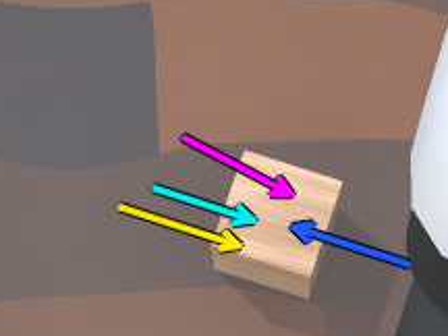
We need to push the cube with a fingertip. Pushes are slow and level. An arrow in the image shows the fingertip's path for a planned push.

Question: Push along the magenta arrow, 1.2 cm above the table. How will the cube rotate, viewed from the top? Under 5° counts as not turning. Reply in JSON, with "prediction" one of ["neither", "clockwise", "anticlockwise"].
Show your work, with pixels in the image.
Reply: The push goes from (183, 137) to (290, 193).
In the image, it goes mostly right.
The center of mass is at (277, 226).
The push's line passes above the center of mass.
Pushing right, above the center of mass, turns it clockwise.
Answer: {"prediction": "clockwise"}
